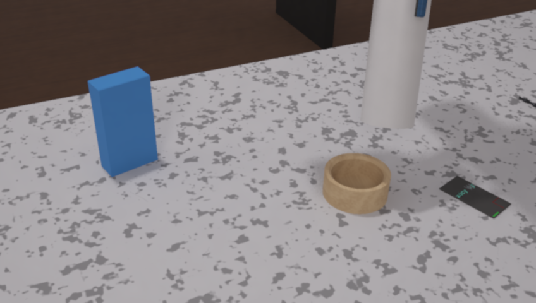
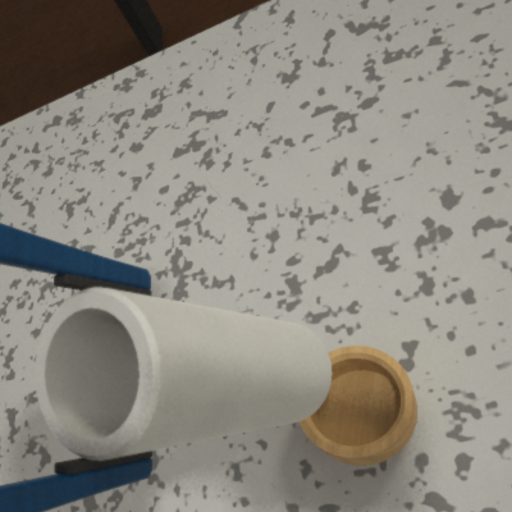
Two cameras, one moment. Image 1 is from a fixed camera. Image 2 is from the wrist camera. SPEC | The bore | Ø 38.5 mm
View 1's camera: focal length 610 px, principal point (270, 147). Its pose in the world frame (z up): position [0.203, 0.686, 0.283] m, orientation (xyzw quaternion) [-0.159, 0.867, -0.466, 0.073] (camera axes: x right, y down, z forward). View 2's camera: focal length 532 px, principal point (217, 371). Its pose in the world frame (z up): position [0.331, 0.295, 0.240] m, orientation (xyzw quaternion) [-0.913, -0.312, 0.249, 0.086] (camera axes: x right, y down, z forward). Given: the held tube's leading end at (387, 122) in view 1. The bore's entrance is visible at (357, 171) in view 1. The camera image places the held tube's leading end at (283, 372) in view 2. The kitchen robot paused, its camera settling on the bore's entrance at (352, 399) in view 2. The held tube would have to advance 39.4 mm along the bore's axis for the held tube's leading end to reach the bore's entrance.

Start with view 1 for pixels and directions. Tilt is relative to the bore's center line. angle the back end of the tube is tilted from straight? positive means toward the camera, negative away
-20°

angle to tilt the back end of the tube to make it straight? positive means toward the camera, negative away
+20°

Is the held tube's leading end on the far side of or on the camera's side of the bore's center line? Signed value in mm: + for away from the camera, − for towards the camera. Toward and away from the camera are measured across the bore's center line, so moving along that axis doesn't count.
+8.6

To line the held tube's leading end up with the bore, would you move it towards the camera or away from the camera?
Towards

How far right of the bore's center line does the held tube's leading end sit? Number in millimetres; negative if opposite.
+15.9

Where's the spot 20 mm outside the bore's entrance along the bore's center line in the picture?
(360, 149)

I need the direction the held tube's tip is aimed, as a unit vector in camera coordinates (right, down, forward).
[-0.08, 0.97, 0.25]

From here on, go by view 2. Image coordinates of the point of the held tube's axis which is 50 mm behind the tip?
(209, 373)

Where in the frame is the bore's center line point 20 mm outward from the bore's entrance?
(342, 386)

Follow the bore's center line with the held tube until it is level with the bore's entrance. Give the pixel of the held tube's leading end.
(309, 400)

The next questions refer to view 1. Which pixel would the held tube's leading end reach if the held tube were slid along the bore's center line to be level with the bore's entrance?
(380, 167)

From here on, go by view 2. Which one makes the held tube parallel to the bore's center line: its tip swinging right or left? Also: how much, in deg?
Left, 10°

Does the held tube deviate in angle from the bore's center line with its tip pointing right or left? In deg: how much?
Right, 10°
